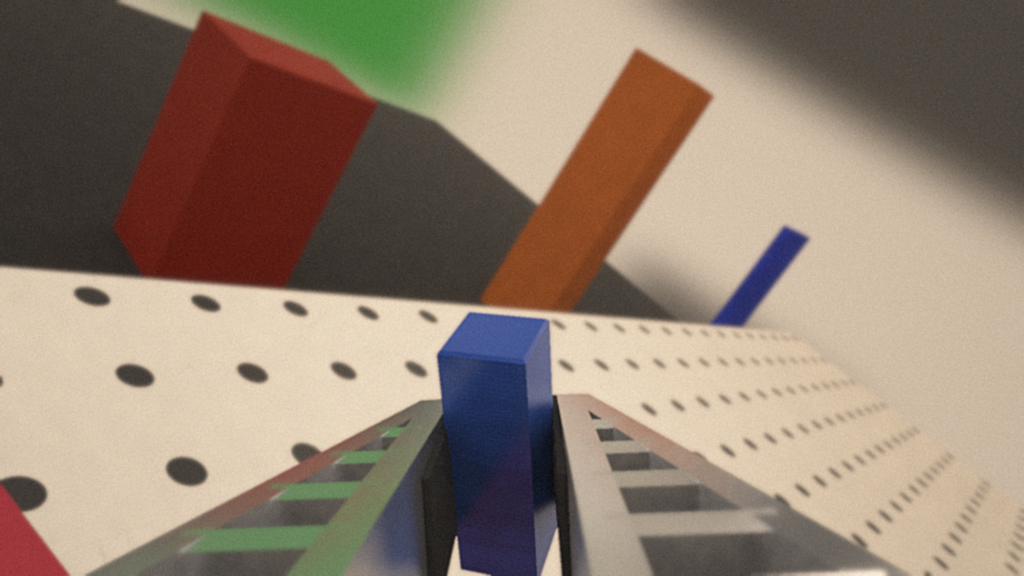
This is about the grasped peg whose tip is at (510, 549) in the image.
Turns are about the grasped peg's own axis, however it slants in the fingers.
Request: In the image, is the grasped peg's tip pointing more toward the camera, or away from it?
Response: Away

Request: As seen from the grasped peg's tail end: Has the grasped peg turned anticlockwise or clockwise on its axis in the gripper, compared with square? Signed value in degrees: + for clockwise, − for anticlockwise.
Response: +16.5

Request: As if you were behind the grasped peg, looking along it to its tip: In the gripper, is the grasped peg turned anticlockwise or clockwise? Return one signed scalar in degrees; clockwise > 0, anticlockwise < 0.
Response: +16.5

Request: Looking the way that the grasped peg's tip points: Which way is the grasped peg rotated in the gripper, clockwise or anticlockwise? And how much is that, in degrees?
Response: 16.5° clockwise
